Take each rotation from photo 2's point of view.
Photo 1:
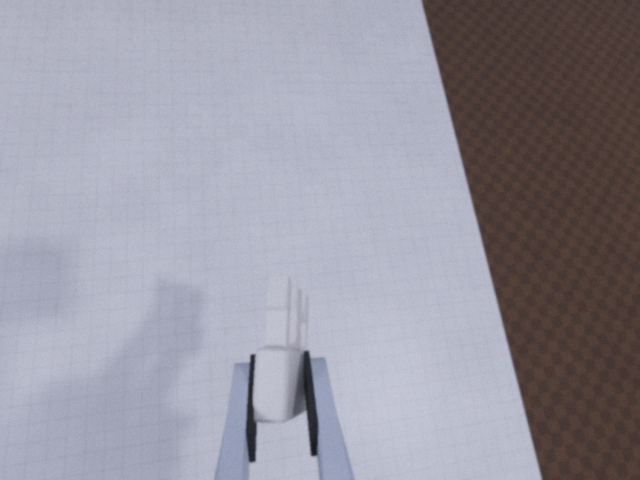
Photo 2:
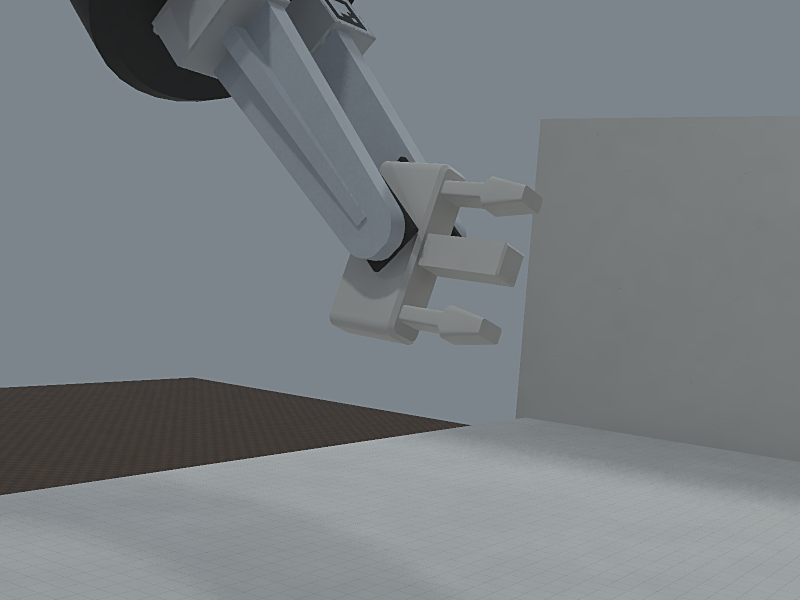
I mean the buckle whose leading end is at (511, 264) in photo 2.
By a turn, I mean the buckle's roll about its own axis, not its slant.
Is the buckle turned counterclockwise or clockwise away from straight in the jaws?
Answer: clockwise
